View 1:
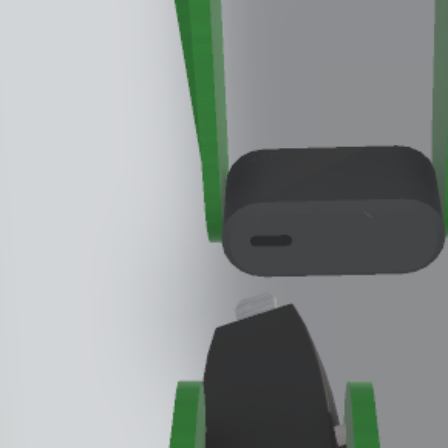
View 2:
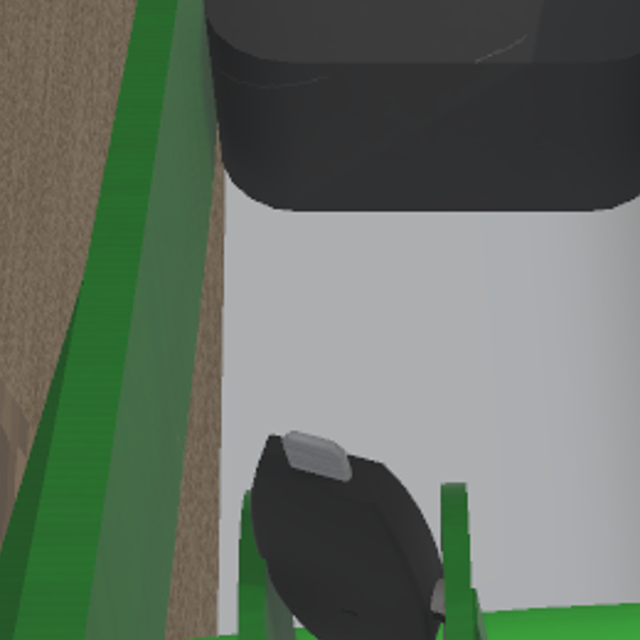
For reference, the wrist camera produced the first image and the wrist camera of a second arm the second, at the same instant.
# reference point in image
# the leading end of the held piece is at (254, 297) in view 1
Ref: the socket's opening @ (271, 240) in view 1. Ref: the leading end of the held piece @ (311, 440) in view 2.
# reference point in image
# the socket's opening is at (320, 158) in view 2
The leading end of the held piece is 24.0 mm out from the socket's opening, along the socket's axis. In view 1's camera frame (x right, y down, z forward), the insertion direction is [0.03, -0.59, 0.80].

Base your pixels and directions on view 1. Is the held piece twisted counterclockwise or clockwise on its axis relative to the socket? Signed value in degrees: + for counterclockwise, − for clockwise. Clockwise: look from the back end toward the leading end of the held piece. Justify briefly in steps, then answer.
Across its leading end, its midline runs from (240, 302) to (269, 292)
Matched to the socket, that would run from (239, 298) to (270, 296)
So it's rolled about 18° counterclockwise
Answer: 18
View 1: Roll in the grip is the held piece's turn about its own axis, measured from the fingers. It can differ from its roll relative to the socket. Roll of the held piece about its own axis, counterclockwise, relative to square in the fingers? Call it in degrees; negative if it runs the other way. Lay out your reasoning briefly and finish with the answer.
Across its leading end, its midline runs from (240, 302) to (269, 292)
Square in the fingers, that would run from (239, 298) to (270, 296)
So it's rolled about 19° counterclockwise
Answer: 19
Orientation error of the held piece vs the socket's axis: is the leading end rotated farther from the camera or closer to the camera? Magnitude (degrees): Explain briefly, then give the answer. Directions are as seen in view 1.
If it were straight, the held piece would be seen about 33° from end-on
It's seen about 39° from end-on
Its back end leans 39 - 33 = 6° farther from the camera, so its leading end points closer to the camera
Answer: closer, 6°
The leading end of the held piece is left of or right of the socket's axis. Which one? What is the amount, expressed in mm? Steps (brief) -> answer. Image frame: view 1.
Leading end at (254, 297), socket at (271, 240)
Gap along the axis ≈ 24.0 mm
Pushed straight in, it lands at (259, 194)
Its miss has a component of 13.6 px left
Scale that way ≈ 7.8 px/mm
Offset = 13.6 / 7.8 = 1.7 mm
Answer: left, 1.7 mm
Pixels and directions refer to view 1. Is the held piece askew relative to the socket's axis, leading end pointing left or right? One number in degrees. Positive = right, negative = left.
-6
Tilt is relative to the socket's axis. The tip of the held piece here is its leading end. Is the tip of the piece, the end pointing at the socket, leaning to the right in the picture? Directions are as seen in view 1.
No
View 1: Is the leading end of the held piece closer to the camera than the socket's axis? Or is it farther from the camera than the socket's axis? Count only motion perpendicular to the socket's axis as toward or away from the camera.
closer
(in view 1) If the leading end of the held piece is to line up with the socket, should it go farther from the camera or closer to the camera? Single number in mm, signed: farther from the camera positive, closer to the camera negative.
6.7
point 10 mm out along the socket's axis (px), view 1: (270, 282)
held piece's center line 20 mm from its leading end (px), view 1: (268, 420)
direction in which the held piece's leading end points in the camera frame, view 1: [-0.07, -0.68, 0.73]
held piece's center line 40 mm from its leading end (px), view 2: (375, 634)
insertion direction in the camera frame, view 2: [0.00, -0.70, -0.71]
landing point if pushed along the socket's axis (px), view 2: (295, 244)
